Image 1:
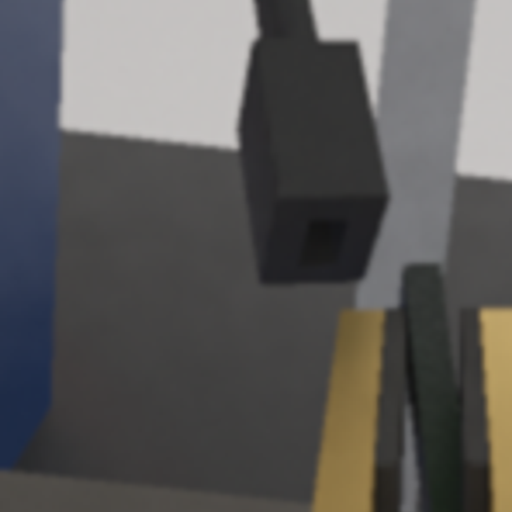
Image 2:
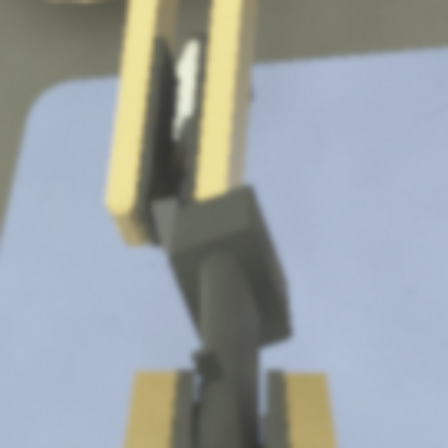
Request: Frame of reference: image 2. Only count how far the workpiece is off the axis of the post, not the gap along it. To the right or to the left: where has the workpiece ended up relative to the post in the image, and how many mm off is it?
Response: To the right, 10.1 mm

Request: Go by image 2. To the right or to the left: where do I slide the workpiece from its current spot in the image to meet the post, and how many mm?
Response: To the left, 10.1 mm

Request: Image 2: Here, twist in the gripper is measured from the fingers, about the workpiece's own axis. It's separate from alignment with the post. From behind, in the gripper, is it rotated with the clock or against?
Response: against

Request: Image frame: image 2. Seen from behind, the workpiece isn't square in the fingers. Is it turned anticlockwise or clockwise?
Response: anticlockwise

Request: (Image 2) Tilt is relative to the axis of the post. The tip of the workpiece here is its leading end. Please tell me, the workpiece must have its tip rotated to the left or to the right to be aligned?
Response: To the right.

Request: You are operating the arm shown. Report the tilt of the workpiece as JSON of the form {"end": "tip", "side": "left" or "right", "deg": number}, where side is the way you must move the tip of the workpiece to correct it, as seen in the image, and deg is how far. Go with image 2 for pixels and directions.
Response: {"end": "tip", "side": "right", "deg": 3}

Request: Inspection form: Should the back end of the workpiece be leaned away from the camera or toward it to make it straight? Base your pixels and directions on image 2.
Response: The back end should be leaned 3° away from the camera.

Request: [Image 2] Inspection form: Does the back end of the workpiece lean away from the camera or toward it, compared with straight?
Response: The back end leans 3° toward the camera.

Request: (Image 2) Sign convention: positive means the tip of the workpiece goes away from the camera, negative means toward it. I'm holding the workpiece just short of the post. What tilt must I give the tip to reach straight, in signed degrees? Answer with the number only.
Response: -3

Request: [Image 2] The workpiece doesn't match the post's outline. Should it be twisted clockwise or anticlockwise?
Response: clockwise

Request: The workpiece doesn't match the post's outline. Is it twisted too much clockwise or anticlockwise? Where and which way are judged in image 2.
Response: anticlockwise
